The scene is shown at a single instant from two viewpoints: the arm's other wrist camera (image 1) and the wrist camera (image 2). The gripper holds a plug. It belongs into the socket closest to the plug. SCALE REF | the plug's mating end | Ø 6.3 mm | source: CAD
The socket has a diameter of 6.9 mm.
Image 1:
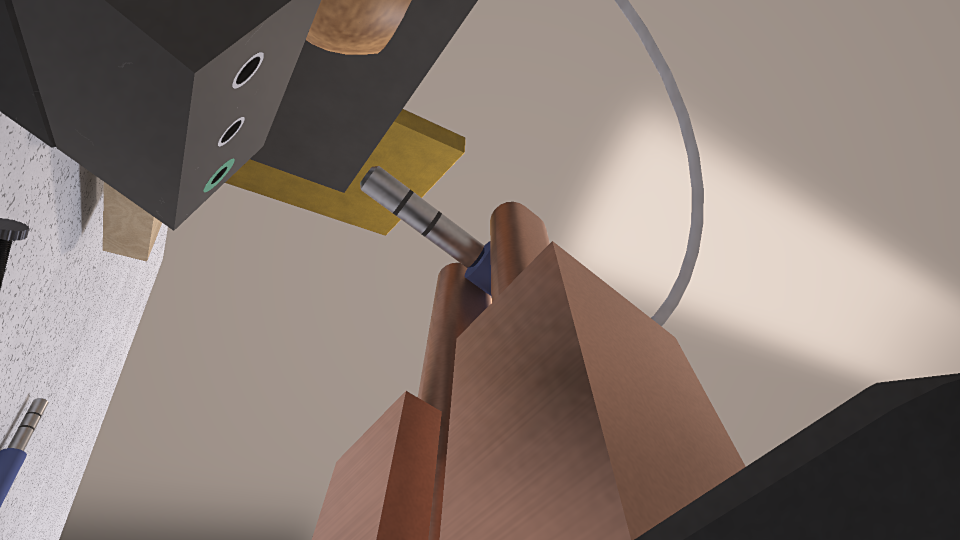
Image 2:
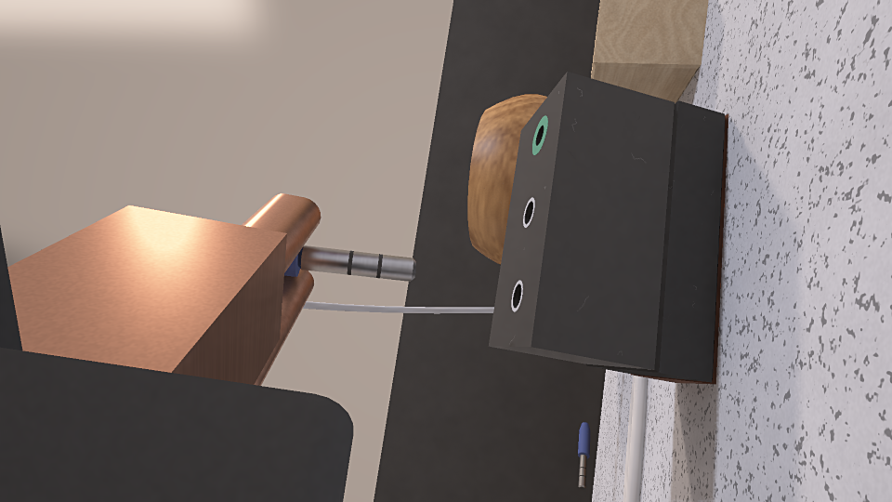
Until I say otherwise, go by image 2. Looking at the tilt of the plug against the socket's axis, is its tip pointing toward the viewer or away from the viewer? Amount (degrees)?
0°
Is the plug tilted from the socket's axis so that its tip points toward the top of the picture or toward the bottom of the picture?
up
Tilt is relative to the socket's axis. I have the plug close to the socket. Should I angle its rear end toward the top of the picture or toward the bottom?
Top
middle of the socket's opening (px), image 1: (248, 70)
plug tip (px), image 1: (366, 175)
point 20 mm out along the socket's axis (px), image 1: (333, 141)
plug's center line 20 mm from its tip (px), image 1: (442, 231)
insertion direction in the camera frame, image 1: [-0.73, -0.62, -0.28]
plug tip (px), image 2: (415, 270)
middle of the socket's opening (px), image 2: (517, 295)
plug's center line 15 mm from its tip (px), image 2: (358, 263)
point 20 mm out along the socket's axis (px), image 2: (447, 281)
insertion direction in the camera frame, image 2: [0.97, 0.21, 0.16]
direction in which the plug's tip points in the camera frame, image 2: [0.98, 0.12, 0.16]
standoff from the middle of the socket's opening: 29.1 mm
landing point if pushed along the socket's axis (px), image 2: (518, 291)
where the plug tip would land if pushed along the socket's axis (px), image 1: (246, 74)
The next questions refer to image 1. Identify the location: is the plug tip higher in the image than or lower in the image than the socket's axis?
lower
